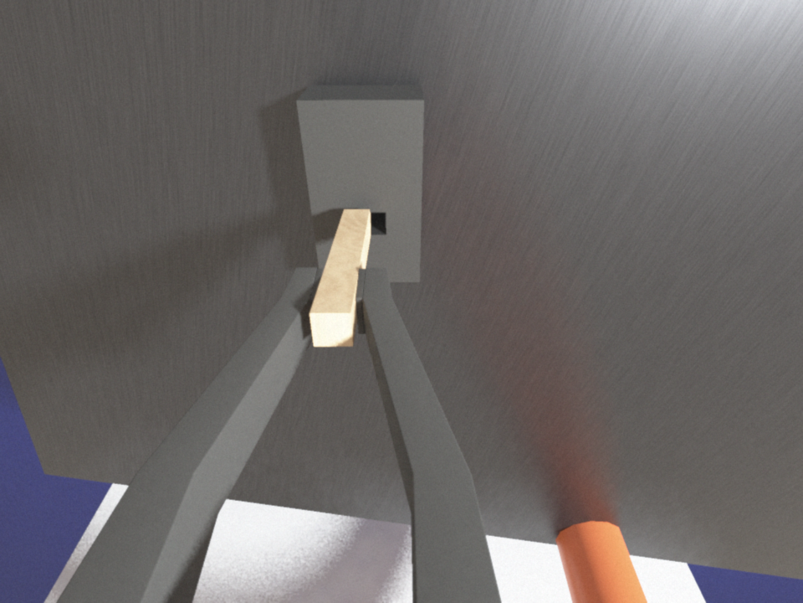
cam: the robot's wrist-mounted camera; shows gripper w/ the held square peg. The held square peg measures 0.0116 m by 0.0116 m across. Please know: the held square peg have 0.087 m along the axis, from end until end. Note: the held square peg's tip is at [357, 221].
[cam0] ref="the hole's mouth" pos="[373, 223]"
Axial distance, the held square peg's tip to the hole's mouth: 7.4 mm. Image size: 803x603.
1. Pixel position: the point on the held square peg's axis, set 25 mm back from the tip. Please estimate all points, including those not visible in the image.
[352, 243]

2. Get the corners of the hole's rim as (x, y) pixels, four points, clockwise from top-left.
[360, 212], [385, 212], [386, 234], [362, 234]

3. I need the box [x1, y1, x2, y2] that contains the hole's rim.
[360, 212, 386, 234]

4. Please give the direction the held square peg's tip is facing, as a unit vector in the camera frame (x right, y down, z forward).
[0.00, -0.52, 0.86]

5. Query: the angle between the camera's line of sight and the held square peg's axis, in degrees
21.5°

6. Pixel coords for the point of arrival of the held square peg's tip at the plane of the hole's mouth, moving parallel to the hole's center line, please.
[358, 214]

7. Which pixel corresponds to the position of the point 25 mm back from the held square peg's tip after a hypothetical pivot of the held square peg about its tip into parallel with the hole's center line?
[352, 248]

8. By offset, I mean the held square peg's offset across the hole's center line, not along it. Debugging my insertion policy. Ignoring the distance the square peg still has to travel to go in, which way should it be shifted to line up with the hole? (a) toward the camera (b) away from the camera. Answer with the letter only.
b

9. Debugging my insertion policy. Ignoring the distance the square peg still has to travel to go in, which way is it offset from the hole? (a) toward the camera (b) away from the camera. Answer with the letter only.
a

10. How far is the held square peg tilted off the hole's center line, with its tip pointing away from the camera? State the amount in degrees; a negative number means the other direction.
5.0

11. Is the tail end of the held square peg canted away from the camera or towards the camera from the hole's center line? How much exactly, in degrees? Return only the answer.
Towards, 5.0°

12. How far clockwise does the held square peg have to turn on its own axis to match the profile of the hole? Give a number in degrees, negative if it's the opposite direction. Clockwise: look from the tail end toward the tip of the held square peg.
-0.2

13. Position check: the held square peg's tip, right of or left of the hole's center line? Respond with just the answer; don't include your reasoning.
Left
